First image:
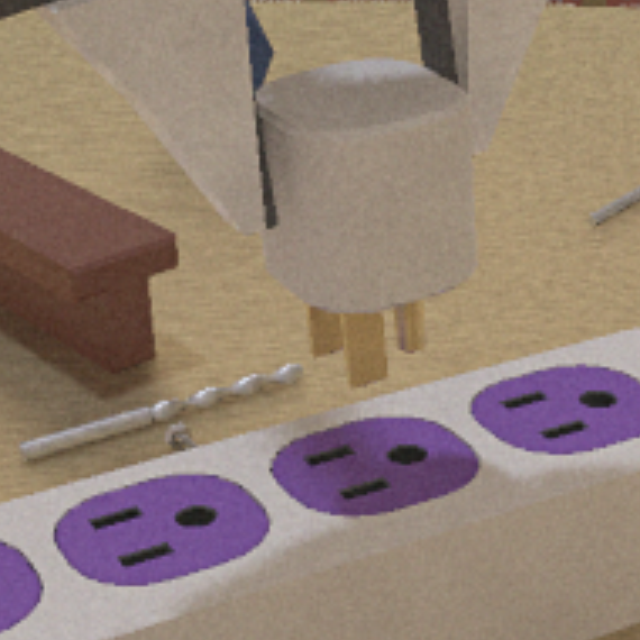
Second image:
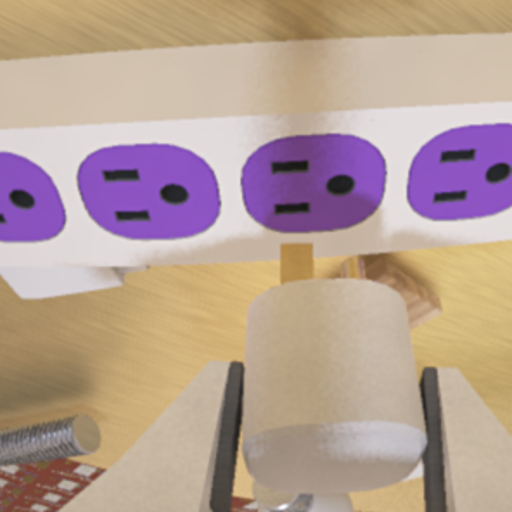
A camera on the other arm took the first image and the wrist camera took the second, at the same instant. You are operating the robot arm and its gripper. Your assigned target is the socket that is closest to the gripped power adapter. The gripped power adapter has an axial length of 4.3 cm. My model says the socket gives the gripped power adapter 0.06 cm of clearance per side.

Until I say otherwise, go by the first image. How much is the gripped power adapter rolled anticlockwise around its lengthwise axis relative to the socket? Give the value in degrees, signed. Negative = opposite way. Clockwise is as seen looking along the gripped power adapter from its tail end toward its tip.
0

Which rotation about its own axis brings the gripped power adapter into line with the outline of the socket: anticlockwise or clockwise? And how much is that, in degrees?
0 deg

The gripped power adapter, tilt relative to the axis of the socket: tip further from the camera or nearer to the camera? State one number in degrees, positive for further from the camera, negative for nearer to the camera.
1

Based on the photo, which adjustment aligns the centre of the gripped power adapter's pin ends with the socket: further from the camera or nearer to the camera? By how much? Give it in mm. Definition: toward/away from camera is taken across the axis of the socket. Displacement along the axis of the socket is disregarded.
Further, 2.5 mm

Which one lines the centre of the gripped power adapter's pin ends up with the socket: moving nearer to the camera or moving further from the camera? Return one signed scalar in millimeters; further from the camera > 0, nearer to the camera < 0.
2.5

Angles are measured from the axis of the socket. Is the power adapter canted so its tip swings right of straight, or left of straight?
Right
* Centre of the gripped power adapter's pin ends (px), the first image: (378, 358)
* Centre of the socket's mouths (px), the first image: (375, 463)
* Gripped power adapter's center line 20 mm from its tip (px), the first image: (368, 239)
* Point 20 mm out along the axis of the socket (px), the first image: (370, 351)
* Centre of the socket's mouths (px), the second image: (314, 187)
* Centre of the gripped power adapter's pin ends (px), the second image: (322, 264)
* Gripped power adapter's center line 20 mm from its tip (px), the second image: (327, 348)
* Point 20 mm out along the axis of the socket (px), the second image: (323, 255)
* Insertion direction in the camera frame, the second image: [-0.09, -0.59, 0.80]
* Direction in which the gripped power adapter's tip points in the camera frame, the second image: [-0.04, -0.59, 0.81]
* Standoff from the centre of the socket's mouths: 19.9 mm
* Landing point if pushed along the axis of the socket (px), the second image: (314, 196)
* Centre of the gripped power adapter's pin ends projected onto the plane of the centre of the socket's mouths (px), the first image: (382, 470)
